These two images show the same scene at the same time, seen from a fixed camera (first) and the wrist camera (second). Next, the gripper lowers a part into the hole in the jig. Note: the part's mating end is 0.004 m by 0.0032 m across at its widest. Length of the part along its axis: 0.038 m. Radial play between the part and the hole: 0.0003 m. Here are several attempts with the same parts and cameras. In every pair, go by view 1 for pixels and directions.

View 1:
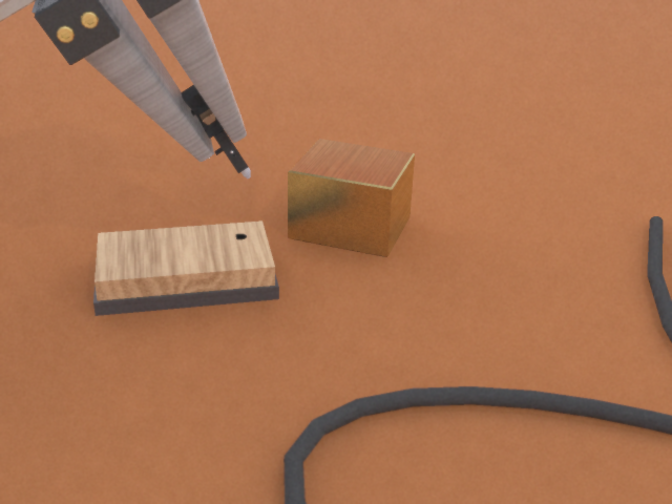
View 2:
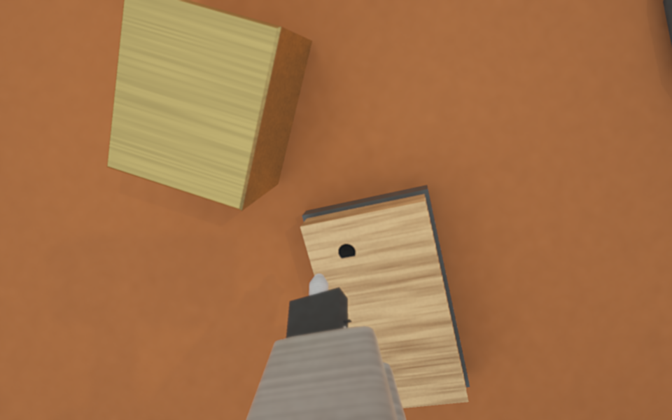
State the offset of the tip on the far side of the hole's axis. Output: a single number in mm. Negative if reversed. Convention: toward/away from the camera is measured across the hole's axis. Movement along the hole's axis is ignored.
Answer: 2.3

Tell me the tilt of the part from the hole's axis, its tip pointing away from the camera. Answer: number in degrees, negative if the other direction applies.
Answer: 4.8

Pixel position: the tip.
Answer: [248, 177]

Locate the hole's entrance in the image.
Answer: [240, 236]

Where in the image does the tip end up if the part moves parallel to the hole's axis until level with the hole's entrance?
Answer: [249, 233]

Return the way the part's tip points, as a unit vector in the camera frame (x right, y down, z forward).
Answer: [0.44, 0.71, 0.55]

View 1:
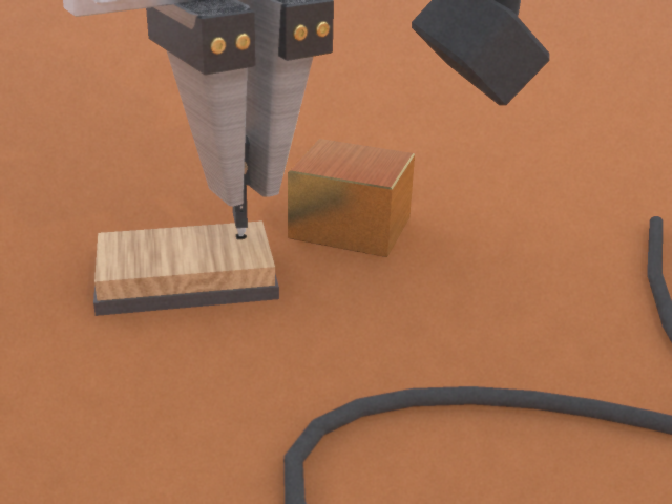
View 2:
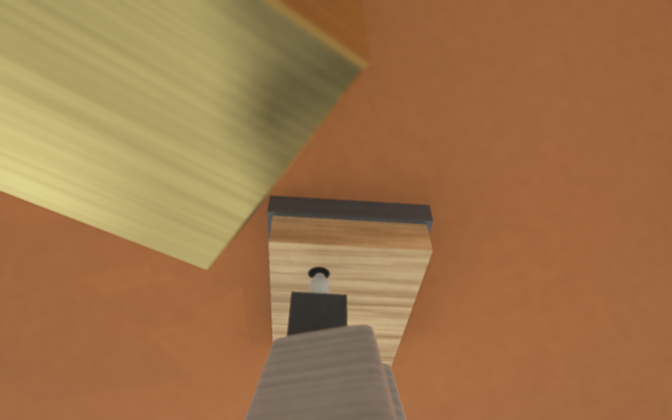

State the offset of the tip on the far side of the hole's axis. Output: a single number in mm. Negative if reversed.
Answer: -0.2

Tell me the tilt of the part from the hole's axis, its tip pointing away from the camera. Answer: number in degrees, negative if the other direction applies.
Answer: -0.5

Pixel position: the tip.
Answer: [240, 235]

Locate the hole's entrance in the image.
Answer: [240, 236]

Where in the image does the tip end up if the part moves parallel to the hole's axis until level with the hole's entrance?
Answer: [240, 236]

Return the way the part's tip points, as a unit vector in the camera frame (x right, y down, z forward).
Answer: [-0.02, 0.87, 0.49]

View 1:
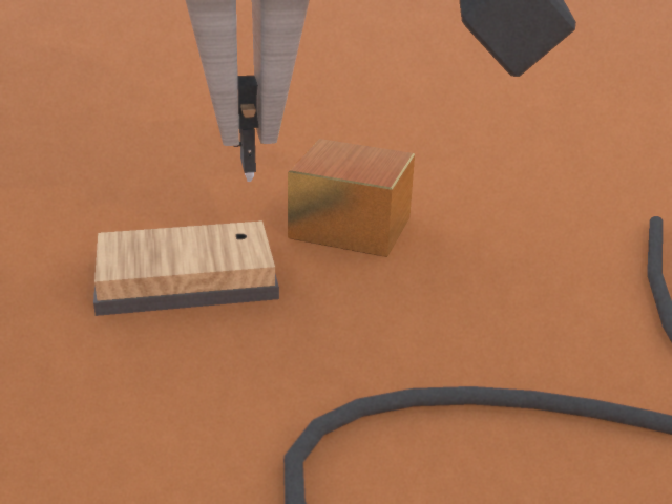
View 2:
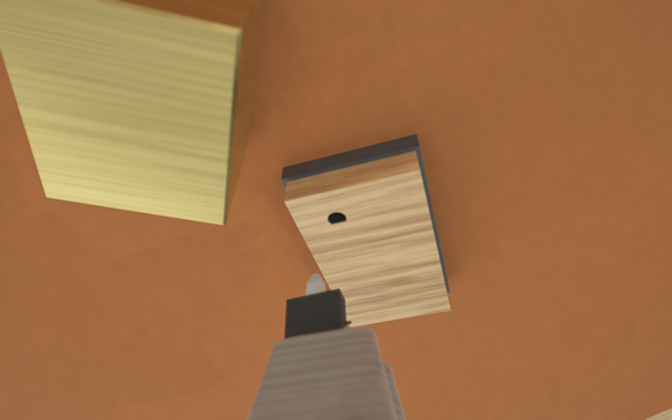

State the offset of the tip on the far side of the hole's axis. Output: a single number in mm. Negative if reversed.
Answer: 4.0

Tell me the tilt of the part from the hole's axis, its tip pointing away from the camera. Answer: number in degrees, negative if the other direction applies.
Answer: 2.0

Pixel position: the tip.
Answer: [248, 180]

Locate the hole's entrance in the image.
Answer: [240, 236]

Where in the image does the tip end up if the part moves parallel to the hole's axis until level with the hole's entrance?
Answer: [250, 231]

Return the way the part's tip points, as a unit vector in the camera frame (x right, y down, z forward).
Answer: [-0.02, 0.85, 0.53]

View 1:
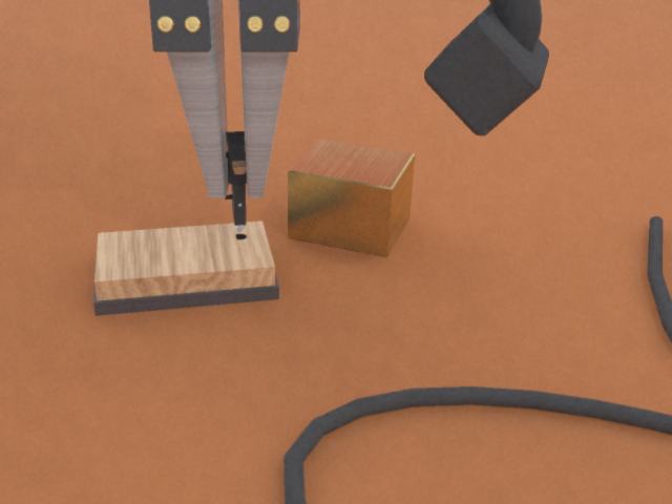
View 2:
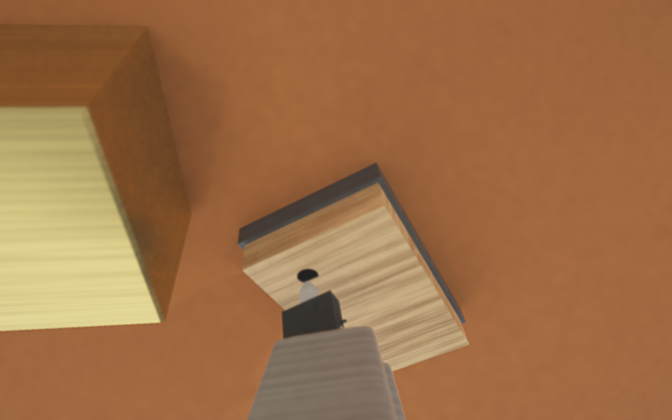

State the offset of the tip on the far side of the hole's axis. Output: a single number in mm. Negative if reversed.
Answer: 0.2

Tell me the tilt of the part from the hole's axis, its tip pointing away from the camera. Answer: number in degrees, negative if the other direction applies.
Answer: 3.4

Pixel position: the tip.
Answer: [239, 231]

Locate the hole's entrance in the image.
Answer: [240, 236]

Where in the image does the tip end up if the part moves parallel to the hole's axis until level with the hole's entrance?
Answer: [239, 236]

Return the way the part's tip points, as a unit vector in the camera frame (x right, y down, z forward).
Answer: [-0.04, 0.84, 0.55]

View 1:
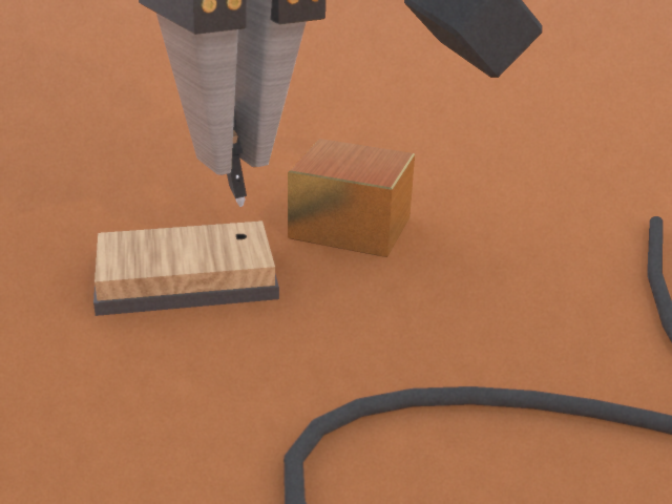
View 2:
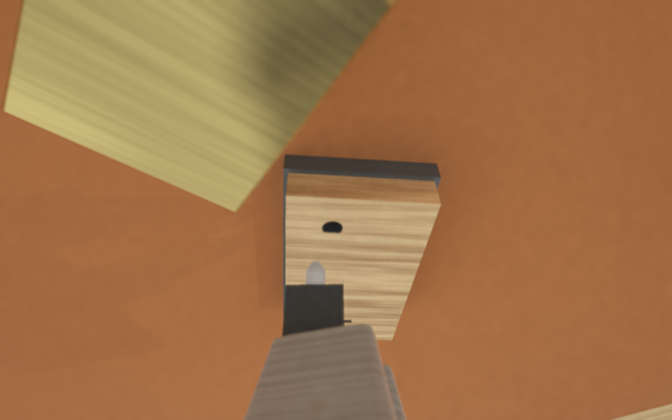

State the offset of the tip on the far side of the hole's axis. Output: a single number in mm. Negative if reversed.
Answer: 3.7

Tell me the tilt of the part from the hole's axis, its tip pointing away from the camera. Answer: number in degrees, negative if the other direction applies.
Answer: 0.9

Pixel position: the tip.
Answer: [240, 205]

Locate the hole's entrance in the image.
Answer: [240, 236]

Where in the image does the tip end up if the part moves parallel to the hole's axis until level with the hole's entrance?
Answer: [241, 231]

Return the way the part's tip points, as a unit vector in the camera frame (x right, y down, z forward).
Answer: [0.11, 0.85, 0.52]

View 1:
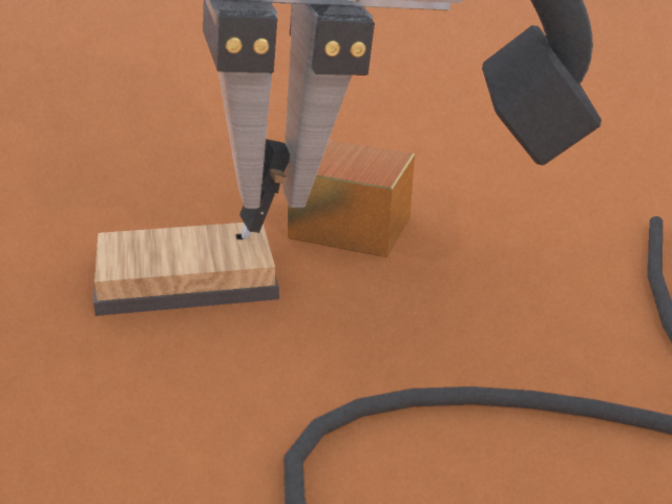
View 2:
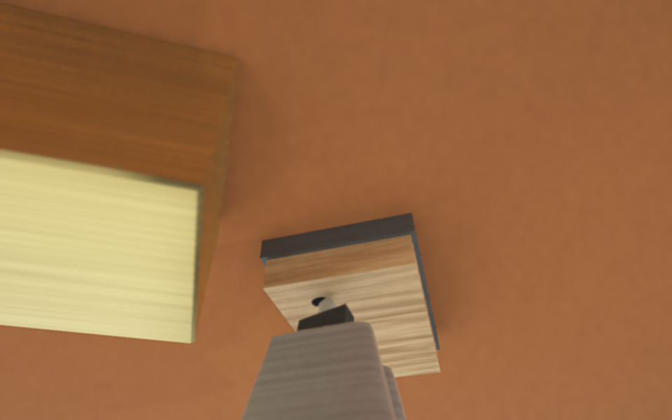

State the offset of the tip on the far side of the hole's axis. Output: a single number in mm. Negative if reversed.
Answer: -1.8

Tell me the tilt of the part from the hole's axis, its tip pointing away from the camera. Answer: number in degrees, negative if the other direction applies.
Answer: -0.6

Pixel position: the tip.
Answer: [243, 237]

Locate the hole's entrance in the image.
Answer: [240, 236]

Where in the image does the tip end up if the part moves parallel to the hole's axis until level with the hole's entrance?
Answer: [243, 238]

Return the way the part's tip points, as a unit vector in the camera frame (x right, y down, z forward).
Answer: [-0.37, 0.83, 0.42]
